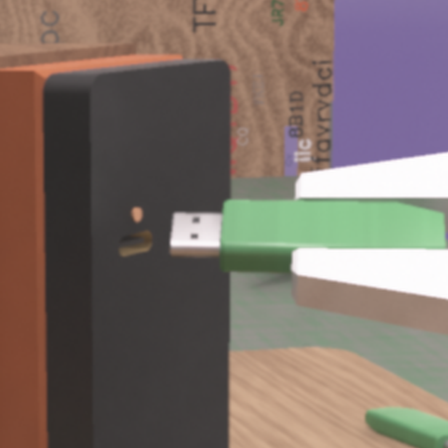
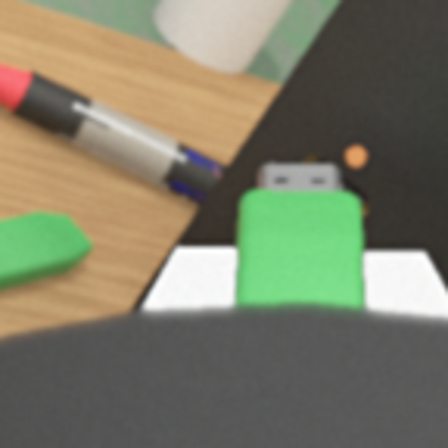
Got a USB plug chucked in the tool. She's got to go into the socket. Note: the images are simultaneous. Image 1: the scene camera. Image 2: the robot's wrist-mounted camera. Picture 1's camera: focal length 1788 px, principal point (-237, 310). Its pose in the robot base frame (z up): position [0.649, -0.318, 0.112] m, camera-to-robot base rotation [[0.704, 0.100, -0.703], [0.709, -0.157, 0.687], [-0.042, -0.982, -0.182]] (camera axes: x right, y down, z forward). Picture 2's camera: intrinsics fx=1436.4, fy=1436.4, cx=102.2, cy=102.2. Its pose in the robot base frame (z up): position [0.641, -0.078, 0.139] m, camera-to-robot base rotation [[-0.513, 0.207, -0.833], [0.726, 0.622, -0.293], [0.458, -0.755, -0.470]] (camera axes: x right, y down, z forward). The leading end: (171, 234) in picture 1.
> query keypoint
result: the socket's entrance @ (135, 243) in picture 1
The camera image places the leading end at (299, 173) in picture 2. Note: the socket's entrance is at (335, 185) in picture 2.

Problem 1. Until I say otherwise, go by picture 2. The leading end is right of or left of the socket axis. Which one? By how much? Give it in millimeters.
left, 1 mm
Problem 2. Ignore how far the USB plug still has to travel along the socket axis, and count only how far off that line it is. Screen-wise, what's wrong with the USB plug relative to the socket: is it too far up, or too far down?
It's too far up on the screen.
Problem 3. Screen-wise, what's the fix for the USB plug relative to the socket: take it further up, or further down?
Take it further down on the screen.
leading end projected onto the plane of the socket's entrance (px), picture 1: (125, 230)
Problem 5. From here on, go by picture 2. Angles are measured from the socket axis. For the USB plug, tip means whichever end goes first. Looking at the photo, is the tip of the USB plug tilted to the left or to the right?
To the left.
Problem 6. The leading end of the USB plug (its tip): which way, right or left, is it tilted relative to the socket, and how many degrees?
Left, 22.8°
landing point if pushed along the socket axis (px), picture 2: (328, 156)
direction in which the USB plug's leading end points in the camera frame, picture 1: [-0.96, -0.03, 0.29]
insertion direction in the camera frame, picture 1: [-0.70, -0.10, 0.70]
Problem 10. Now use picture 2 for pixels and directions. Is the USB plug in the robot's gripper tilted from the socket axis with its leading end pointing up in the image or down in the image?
up
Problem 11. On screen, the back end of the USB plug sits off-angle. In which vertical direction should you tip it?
Up
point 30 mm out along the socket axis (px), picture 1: (326, 259)
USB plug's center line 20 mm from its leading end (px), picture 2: (299, 292)
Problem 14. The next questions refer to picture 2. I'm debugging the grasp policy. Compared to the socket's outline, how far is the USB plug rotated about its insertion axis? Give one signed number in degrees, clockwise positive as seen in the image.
-30.2°
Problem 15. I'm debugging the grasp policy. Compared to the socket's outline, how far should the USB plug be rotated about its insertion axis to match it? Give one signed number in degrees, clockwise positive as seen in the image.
30.2°
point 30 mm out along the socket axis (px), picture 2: (207, 271)
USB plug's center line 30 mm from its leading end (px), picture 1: (396, 239)
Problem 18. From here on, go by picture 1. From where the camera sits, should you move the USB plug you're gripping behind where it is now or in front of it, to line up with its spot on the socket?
Behind
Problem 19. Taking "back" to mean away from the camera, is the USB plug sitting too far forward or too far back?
too far forward
